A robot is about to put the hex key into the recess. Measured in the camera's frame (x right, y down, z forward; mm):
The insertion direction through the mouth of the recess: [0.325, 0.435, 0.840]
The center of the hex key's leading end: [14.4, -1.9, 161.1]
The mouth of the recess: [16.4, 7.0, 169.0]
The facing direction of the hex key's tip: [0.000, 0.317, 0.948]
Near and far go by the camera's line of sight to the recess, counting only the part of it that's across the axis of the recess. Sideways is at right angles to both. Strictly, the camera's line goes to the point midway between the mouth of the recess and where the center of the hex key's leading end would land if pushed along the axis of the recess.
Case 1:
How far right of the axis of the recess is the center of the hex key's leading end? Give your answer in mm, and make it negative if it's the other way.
3.3
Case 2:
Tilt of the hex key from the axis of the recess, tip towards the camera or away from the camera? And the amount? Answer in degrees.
away, 16°
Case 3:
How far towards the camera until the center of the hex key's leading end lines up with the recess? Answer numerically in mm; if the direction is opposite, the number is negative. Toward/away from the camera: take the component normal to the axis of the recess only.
3.2
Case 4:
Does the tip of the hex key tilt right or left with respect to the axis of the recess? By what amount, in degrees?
left, 13°
